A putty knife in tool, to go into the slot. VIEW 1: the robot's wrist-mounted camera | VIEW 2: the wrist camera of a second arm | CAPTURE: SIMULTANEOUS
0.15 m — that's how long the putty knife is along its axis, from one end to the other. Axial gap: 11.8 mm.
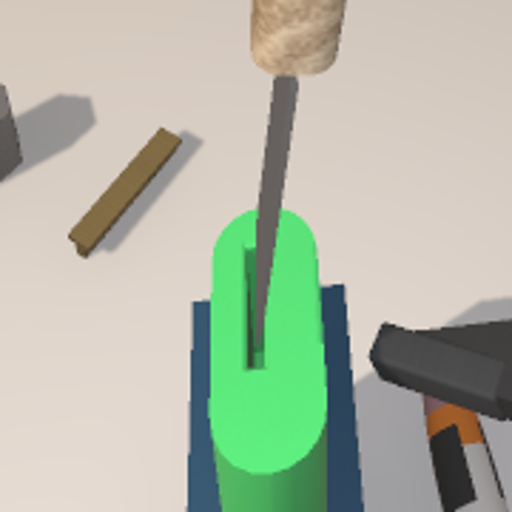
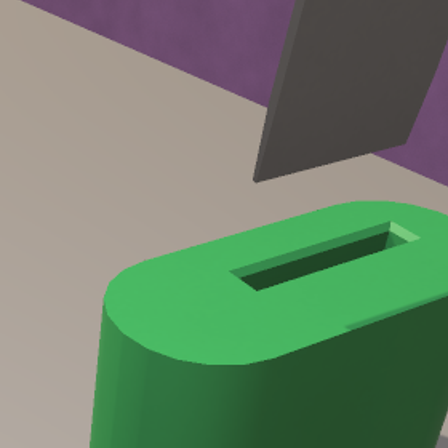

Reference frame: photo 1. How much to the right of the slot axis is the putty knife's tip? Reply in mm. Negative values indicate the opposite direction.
0.6

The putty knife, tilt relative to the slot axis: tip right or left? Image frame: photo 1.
Left

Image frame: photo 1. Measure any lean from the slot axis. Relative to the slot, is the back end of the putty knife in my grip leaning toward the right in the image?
Yes

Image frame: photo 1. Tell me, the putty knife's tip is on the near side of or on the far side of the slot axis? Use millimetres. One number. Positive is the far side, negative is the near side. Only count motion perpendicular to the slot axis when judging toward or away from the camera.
-3.4

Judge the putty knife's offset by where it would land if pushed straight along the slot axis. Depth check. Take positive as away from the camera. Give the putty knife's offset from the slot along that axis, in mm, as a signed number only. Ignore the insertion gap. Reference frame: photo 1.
-3.4

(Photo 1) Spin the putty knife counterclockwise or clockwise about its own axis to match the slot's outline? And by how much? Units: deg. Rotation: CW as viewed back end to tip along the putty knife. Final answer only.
Counterclockwise, 1.0 degrees
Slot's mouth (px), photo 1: (255, 303)
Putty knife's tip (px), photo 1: (257, 287)
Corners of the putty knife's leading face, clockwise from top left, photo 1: (255, 234), (258, 234), (259, 345), (255, 345)
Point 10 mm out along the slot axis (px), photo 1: (253, 274)
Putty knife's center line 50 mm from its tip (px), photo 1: (280, 116)
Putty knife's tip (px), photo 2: (331, 161)
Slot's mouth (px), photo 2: (327, 254)
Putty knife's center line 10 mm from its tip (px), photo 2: (361, 67)
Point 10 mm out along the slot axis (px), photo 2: (347, 168)
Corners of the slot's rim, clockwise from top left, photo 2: (238, 272), (391, 224), (411, 236), (257, 286)
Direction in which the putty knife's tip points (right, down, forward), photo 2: [-0.07, 0.72, 0.69]
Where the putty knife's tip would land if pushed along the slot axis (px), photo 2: (308, 264)
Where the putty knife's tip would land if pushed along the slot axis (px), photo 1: (259, 321)

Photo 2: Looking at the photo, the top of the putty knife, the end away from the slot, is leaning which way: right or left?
right

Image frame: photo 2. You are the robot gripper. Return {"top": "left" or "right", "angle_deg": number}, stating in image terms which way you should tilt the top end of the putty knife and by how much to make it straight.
{"top": "left", "angle_deg": 4.5}

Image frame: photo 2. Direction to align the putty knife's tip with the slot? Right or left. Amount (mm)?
Right, 1.7 mm

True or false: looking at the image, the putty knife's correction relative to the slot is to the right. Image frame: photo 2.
True
